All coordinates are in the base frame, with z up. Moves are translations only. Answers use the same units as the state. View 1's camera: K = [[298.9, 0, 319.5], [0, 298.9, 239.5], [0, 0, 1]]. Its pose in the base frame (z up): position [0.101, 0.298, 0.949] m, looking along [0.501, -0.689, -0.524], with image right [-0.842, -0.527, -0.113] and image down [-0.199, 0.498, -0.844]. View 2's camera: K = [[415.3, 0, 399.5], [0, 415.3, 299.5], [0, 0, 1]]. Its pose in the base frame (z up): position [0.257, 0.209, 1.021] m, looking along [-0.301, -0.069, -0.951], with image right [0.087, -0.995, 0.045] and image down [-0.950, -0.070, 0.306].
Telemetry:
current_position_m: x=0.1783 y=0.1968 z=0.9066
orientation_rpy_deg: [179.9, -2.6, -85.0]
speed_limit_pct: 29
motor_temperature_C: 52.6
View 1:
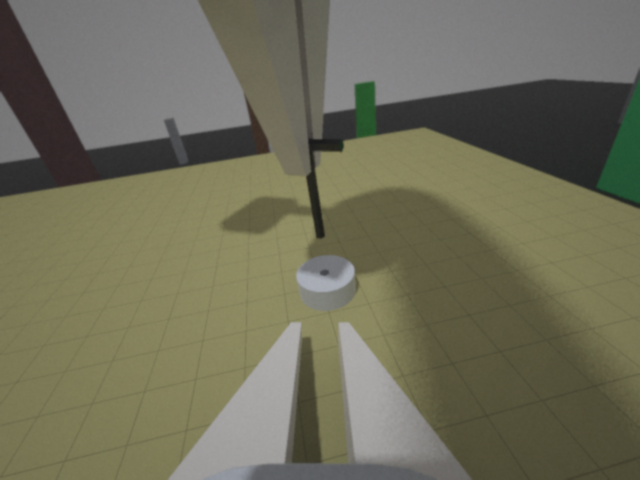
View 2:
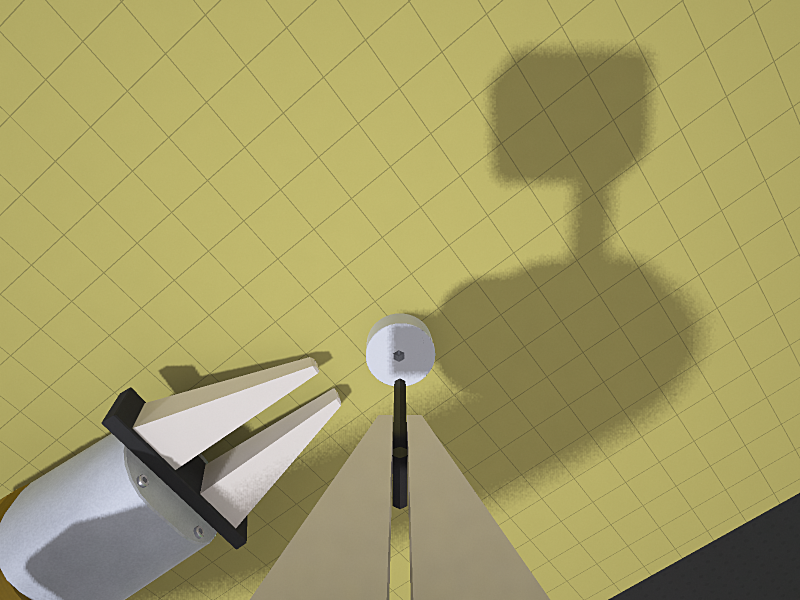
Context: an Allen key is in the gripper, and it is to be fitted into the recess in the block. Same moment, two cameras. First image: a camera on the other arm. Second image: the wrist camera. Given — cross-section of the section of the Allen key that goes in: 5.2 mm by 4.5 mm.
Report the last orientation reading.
[179.9, -2.6, -85.0]
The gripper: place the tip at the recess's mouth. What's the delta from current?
x=0.0009 y=-0.0005 z=-0.0235
